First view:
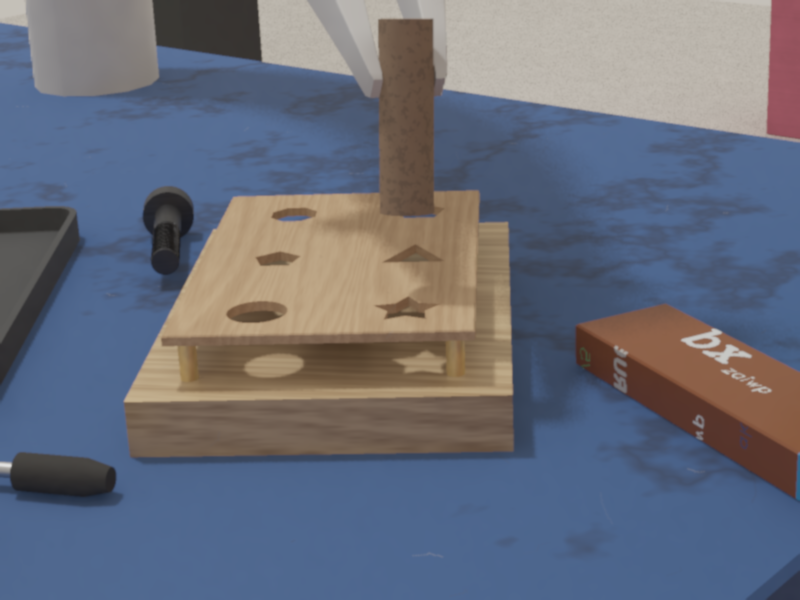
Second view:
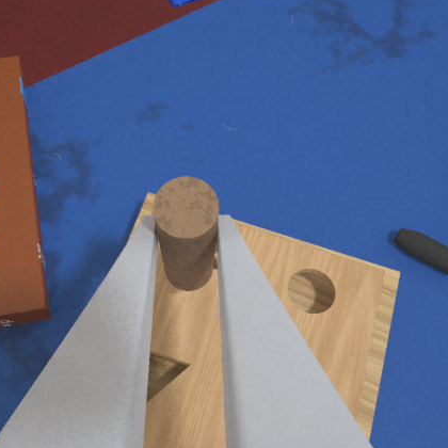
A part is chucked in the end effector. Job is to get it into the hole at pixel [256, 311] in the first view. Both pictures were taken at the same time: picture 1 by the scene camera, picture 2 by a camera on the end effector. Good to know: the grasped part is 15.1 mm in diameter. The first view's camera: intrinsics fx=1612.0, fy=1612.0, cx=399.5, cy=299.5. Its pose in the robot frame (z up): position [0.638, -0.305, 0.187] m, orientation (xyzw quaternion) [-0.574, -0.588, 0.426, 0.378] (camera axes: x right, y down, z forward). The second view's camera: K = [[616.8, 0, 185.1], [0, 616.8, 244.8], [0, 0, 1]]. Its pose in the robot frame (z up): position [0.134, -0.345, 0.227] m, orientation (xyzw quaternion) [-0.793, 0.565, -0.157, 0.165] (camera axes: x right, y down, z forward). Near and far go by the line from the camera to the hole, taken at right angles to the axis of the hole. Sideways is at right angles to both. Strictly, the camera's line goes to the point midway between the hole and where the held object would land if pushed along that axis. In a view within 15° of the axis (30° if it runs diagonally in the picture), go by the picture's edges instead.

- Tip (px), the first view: (407, 212)
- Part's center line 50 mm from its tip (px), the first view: (405, 29)
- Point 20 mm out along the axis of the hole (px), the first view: (251, 242)
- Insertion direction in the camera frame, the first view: [0.04, 0.94, 0.35]
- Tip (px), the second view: (188, 267)
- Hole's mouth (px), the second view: (311, 290)
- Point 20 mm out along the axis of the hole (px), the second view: (327, 267)
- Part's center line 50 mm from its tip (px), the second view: (186, 211)
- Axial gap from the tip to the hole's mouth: 22.4 mm
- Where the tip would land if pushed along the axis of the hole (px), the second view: (184, 294)
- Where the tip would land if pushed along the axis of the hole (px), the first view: (410, 288)

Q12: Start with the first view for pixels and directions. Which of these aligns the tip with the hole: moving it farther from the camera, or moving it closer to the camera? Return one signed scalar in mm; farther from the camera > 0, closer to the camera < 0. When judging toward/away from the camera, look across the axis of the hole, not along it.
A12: -11.2

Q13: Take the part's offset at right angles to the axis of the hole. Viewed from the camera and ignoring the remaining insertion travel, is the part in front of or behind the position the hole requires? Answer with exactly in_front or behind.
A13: behind

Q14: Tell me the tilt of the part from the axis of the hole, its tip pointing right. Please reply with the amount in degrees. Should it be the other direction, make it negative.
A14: -3

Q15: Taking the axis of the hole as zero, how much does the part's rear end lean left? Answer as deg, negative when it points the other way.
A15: -3

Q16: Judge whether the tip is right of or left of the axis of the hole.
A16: Right

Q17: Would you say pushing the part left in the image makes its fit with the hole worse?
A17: No

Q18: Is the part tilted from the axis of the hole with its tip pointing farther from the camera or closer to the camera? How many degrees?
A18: Closer, 10°

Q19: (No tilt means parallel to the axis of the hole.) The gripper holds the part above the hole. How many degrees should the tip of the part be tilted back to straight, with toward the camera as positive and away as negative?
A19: -10°
